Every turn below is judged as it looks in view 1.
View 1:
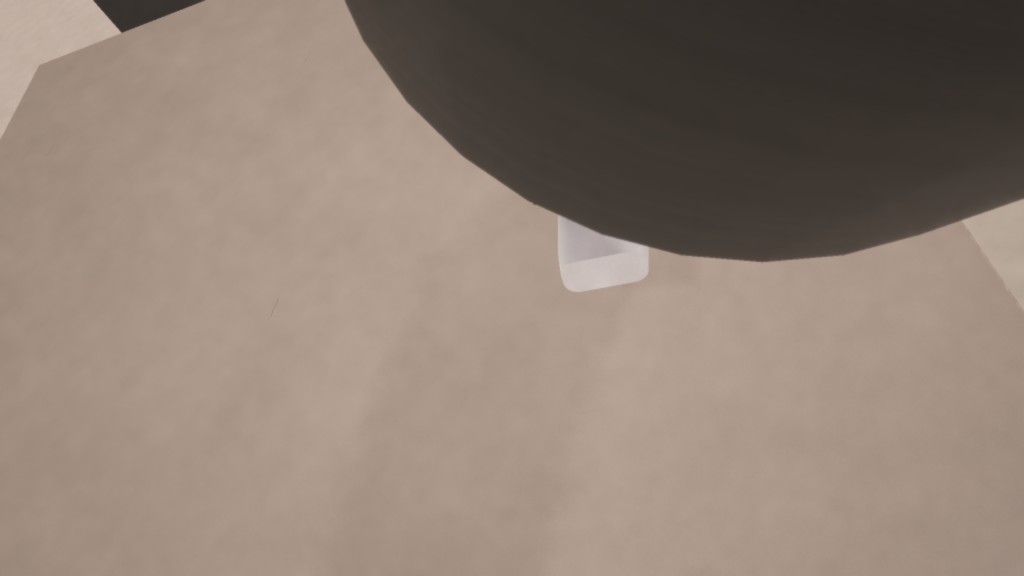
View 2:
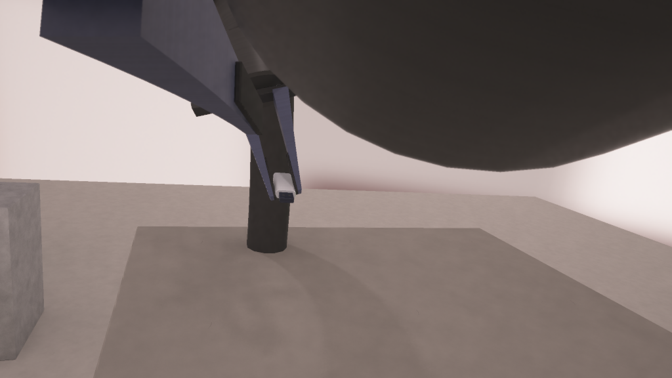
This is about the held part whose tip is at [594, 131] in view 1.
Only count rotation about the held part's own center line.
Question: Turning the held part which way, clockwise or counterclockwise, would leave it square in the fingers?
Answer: Clockwise
